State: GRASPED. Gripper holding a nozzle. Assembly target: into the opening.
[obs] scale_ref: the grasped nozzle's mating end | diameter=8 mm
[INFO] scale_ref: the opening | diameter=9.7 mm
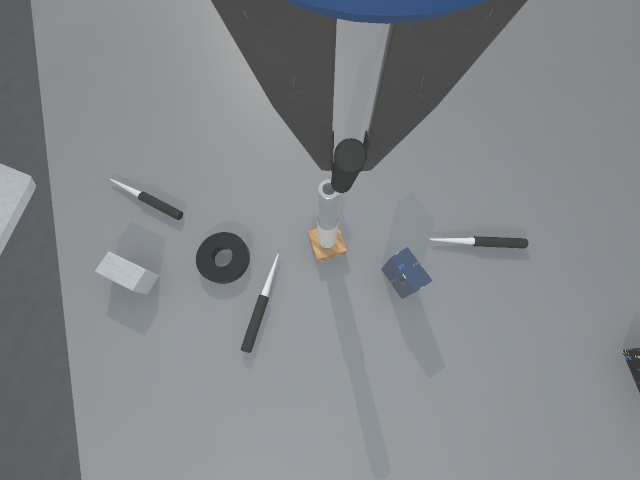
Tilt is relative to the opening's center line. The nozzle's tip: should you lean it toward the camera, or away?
toward

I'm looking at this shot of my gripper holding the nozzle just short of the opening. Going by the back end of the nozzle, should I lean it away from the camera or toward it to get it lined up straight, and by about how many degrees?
Away from the camera, 20°

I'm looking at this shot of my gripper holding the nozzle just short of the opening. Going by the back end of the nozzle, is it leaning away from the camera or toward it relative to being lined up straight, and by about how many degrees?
Toward the camera, 20°

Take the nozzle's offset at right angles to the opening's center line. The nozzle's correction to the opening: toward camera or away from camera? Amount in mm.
Away from camera, 7 mm.

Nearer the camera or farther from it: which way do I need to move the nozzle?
Farther from it.

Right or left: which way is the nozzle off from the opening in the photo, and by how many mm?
Right, 6 mm

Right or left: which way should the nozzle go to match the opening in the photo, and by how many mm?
Left, 6 mm

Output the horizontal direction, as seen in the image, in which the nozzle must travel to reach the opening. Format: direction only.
left
